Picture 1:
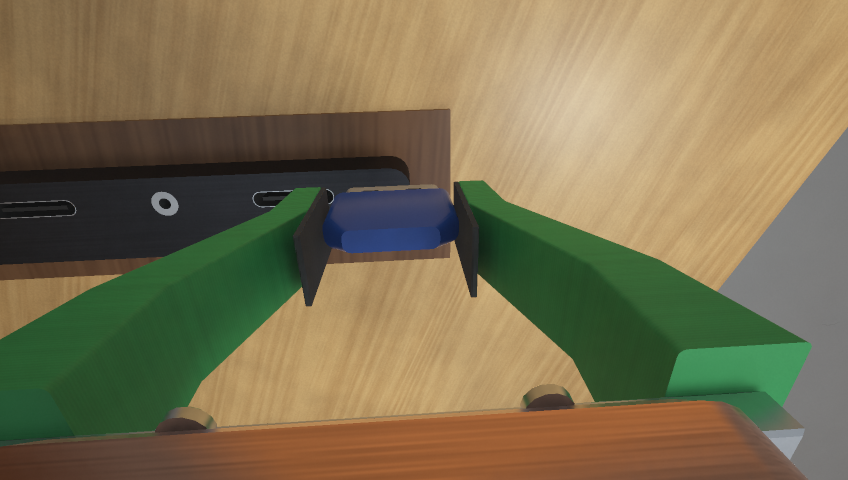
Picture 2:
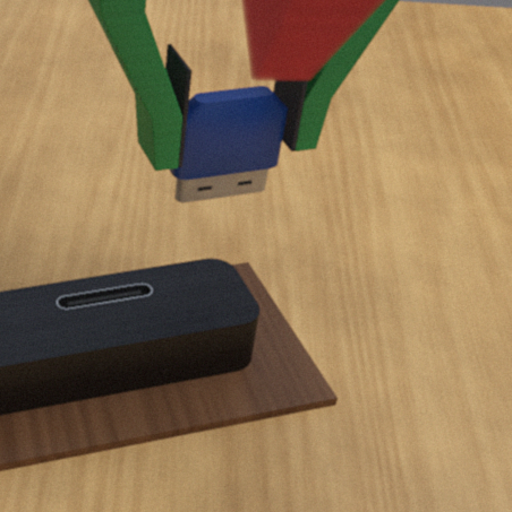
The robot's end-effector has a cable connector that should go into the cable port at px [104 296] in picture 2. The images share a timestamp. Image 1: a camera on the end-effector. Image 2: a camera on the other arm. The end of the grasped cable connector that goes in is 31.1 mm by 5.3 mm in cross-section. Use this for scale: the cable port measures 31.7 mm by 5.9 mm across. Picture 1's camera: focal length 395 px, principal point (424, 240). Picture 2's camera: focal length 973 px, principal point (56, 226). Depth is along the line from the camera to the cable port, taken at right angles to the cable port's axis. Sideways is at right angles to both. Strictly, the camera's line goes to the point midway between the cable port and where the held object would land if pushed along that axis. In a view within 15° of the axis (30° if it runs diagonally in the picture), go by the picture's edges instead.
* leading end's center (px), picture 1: (392, 193)
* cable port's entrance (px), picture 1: (293, 198)
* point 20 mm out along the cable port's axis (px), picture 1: (280, 216)
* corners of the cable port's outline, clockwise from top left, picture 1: (252, 192), (331, 189), (333, 203), (256, 206)
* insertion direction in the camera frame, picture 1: [-0.05, -0.42, 0.90]
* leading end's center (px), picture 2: (220, 193)
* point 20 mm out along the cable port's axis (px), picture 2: (107, 247)
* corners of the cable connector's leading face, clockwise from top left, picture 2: (173, 194), (260, 182), (266, 191), (178, 204)
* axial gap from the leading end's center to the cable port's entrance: 27.8 mm
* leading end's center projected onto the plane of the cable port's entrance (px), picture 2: (211, 259)
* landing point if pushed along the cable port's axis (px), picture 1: (393, 171)
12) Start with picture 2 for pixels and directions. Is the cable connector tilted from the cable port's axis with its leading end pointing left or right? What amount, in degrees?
0.3 deg left
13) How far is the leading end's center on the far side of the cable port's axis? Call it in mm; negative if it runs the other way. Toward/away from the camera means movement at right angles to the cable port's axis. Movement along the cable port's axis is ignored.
24.2
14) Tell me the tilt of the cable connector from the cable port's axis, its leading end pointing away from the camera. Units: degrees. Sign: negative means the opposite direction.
-0.1
